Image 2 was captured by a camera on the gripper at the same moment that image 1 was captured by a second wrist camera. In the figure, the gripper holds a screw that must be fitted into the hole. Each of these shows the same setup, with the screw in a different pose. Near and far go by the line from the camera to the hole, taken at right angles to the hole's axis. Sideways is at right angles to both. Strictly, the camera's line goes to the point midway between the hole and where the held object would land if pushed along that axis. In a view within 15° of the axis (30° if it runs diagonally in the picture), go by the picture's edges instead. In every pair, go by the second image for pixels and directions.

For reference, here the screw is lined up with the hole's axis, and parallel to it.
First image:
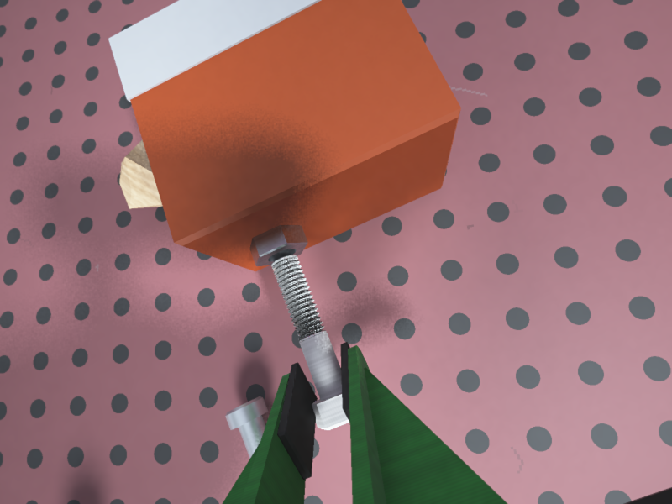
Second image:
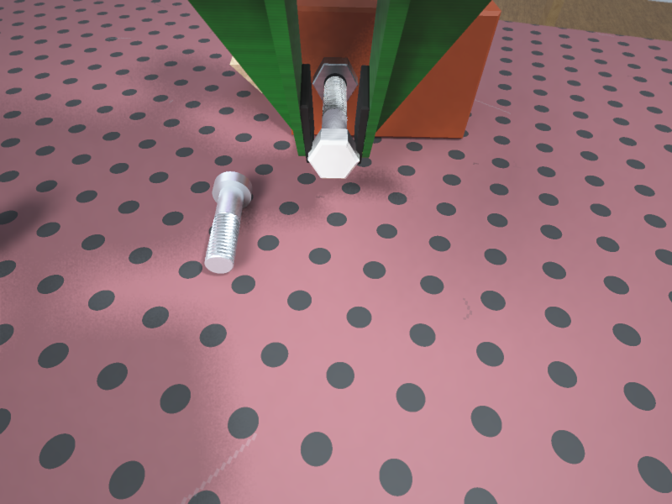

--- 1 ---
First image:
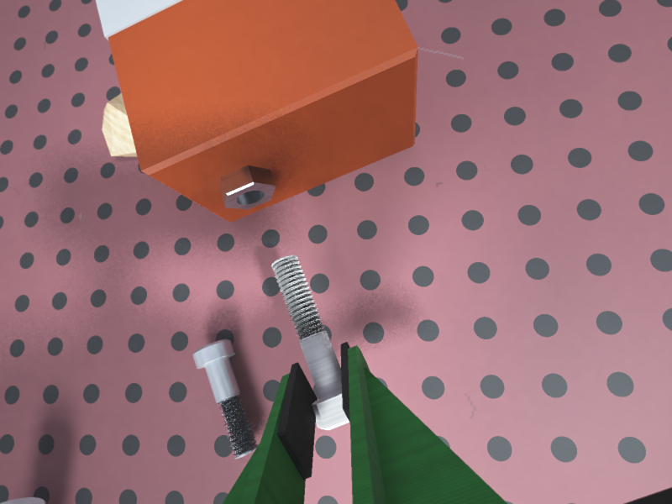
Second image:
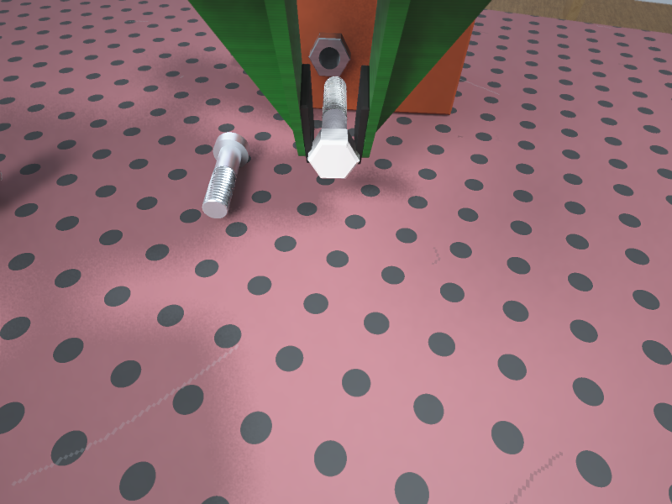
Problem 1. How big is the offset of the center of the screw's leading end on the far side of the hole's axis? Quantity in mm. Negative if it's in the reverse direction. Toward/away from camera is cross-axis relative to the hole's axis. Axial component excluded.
+1
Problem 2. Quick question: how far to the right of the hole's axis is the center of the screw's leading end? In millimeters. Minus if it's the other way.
+3
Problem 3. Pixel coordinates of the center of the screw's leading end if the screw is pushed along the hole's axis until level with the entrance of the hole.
[338, 62]
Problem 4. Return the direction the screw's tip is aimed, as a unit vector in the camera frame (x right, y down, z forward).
[0.01, -0.75, 0.66]
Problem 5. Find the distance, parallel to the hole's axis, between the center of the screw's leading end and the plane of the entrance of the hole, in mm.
21 mm

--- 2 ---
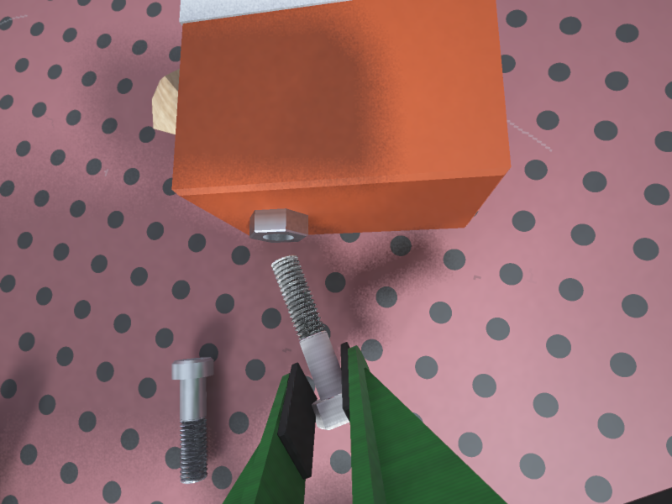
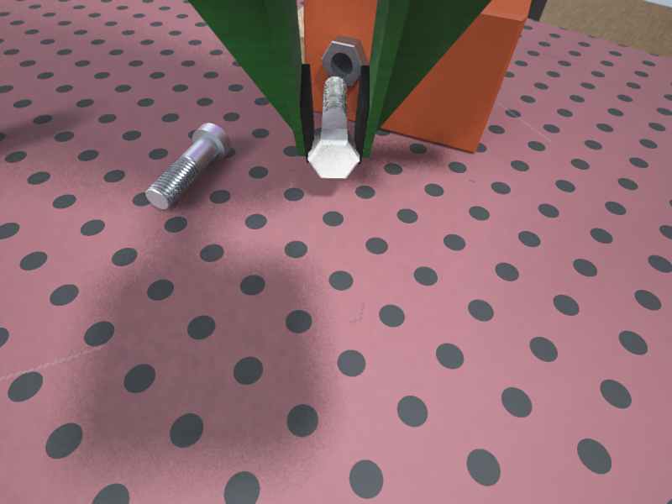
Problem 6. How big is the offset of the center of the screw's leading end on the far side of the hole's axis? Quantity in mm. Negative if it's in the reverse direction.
+4
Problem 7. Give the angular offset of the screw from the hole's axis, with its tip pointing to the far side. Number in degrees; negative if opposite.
+15
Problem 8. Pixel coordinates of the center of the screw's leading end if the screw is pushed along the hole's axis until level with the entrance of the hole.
[341, 80]
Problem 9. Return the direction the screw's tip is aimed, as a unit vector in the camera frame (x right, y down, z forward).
[0.01, -0.75, 0.66]
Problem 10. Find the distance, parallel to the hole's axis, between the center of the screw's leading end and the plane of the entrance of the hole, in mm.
6 mm

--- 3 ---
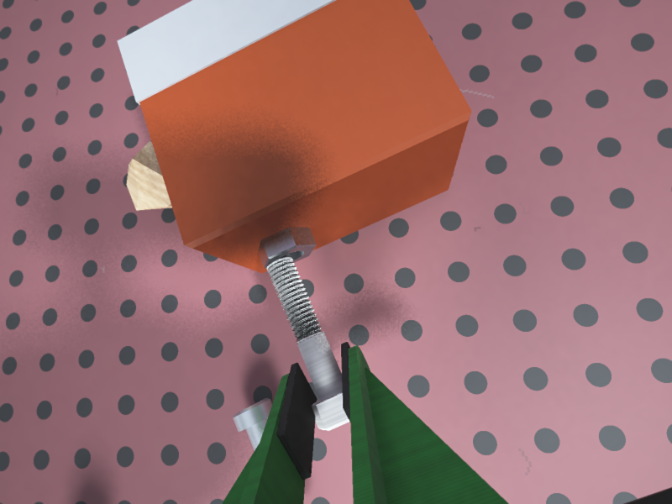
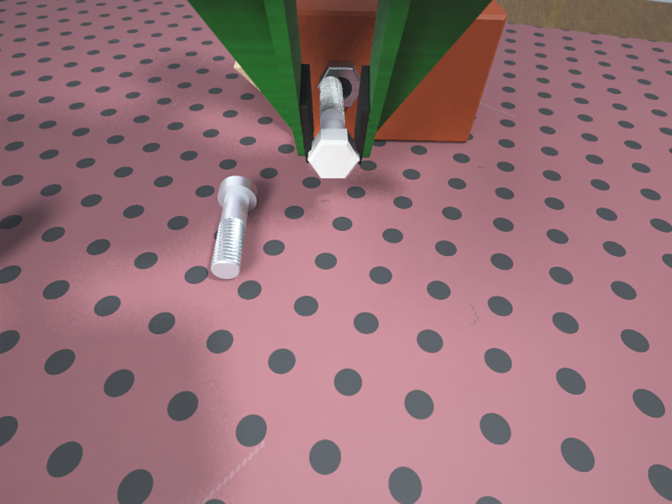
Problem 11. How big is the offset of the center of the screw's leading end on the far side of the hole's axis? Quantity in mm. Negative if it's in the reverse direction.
-1
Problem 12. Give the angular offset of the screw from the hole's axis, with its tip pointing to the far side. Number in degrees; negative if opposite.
0
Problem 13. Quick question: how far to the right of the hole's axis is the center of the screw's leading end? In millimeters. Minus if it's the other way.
-3
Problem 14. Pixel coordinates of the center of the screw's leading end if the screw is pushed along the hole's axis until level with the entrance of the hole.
[330, 86]
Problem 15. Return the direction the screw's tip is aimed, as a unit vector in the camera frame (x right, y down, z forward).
[-0.03, -0.75, 0.66]
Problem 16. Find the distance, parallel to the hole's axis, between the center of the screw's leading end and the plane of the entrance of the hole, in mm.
0 mm

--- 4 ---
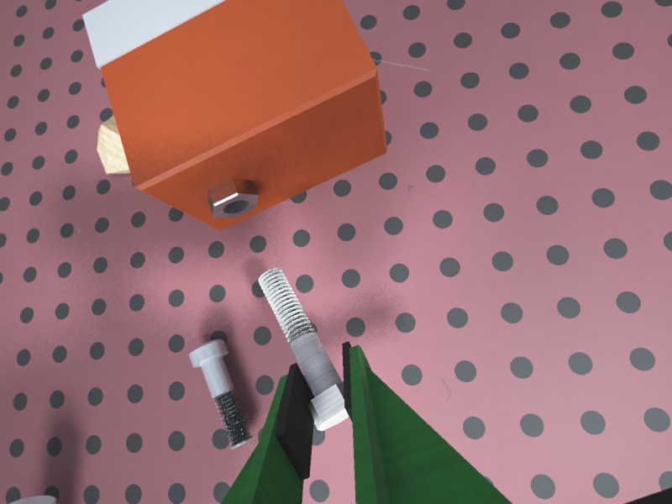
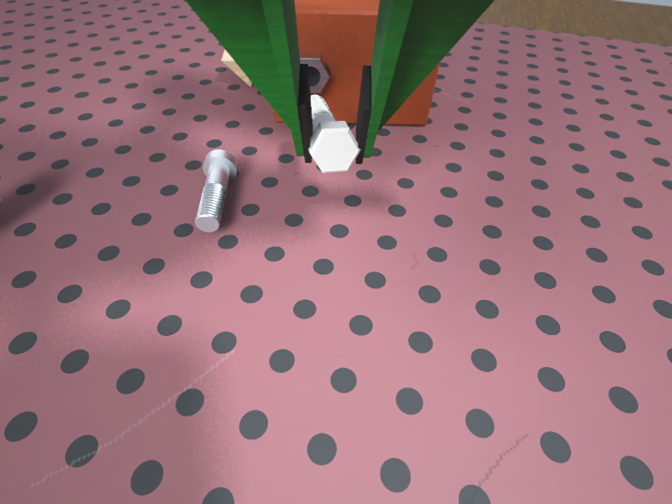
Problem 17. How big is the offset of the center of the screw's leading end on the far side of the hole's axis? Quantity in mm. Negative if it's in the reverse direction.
-1
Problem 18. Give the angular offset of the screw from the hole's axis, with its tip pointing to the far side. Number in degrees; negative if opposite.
+13
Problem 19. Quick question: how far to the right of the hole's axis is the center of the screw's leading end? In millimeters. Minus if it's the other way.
+3
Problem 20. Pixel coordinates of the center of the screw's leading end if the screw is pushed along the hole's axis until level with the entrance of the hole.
[317, 75]
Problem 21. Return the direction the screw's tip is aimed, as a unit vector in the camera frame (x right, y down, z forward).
[-0.17, -0.59, 0.79]
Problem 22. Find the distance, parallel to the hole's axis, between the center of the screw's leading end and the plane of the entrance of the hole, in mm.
25 mm

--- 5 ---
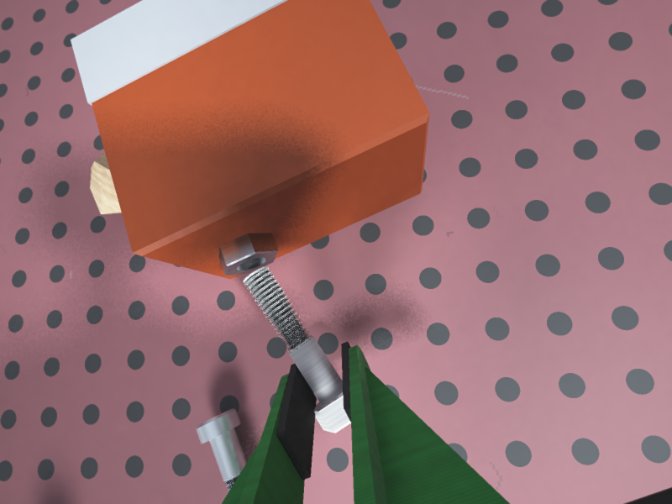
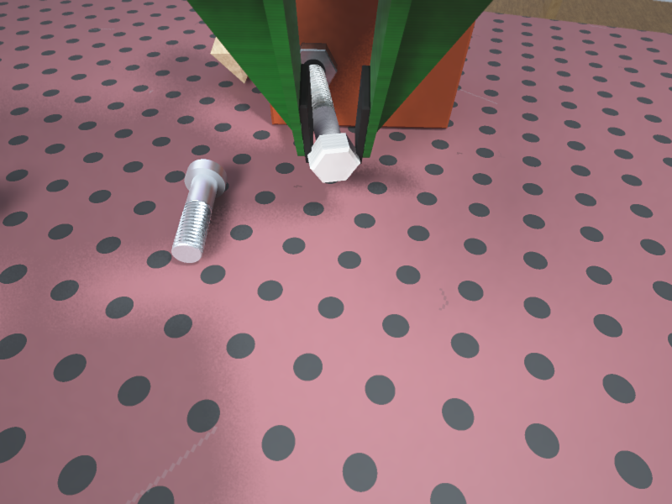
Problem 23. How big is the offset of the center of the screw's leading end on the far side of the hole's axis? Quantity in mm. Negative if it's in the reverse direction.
0
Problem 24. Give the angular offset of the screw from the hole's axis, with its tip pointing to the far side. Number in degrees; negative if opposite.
-7
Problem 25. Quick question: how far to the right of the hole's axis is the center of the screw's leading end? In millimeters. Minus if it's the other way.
0
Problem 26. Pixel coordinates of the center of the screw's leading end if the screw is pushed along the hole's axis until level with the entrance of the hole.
[313, 71]
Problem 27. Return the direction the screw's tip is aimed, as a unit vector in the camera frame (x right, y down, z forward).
[-0.17, -0.83, 0.53]
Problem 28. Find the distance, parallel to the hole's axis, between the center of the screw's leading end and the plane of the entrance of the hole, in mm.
3 mm
